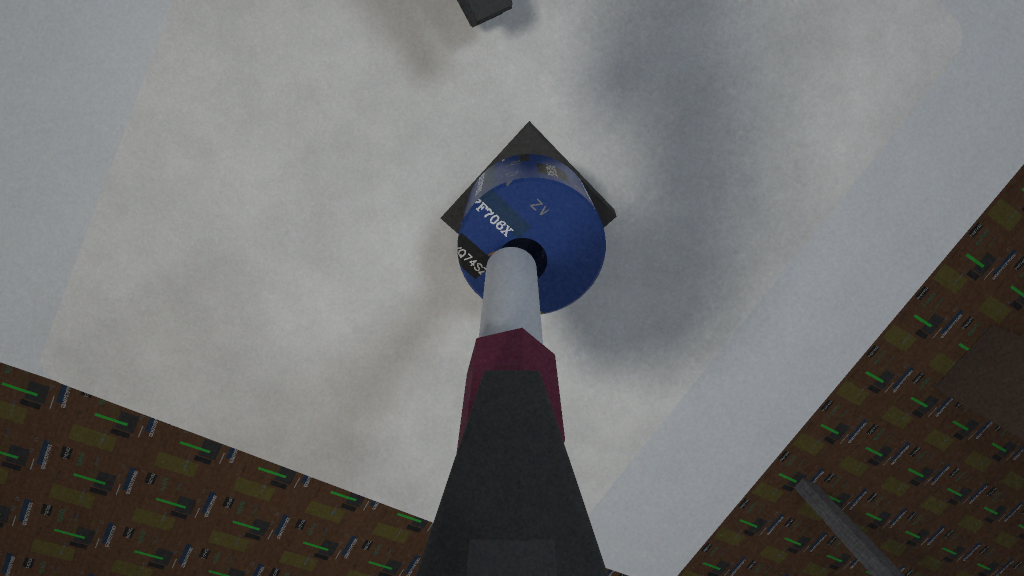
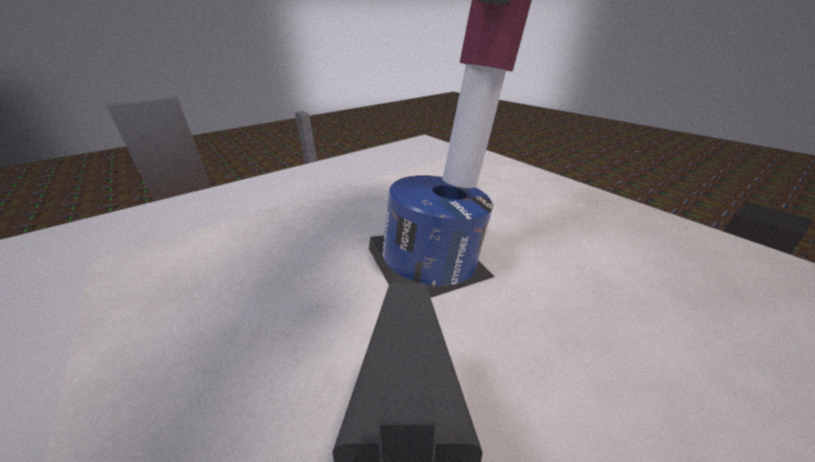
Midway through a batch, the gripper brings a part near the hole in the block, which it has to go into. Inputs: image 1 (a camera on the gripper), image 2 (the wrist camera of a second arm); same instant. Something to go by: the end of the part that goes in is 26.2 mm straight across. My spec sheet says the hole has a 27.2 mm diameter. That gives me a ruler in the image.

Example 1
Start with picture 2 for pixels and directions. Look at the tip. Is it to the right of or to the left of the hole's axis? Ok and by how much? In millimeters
5.7 mm right

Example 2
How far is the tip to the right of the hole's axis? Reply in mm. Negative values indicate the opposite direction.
5.7

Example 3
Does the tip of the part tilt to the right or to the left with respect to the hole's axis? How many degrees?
1 degree left

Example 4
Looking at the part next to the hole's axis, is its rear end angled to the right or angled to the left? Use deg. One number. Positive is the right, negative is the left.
1

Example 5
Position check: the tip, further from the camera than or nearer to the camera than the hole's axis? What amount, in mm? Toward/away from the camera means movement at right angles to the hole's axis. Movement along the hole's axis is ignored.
0.8 mm nearer

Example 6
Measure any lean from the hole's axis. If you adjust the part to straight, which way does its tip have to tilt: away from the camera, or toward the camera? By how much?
Away from the camera, 3 degrees

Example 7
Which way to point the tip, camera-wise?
Away from the camera.
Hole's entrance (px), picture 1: (522, 261)
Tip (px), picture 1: (511, 269)
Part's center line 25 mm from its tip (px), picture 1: (511, 294)
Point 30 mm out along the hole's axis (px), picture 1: (523, 286)
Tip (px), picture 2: (459, 181)
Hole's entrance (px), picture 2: (449, 192)
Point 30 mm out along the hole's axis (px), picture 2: (457, 154)
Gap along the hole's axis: 10.3 mm
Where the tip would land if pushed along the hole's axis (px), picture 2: (456, 194)
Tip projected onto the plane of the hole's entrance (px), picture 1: (511, 261)

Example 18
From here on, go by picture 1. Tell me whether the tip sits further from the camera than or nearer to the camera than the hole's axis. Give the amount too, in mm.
0.1 mm further
